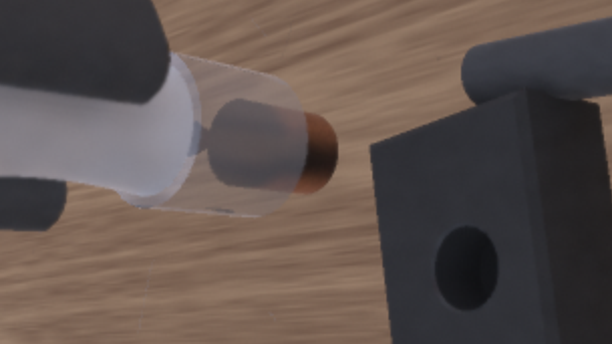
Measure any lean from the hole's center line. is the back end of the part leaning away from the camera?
no
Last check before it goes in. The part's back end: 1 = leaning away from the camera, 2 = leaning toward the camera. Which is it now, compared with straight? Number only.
2
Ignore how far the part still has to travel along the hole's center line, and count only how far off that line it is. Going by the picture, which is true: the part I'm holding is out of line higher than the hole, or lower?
higher
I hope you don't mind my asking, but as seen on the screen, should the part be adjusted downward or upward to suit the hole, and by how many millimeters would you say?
Downward, 12.4 mm
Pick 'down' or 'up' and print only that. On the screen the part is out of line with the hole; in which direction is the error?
up
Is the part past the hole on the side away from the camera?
Yes
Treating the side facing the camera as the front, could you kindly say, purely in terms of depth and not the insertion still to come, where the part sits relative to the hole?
Behind it
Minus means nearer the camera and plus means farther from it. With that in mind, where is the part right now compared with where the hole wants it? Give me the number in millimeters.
+17.1 mm
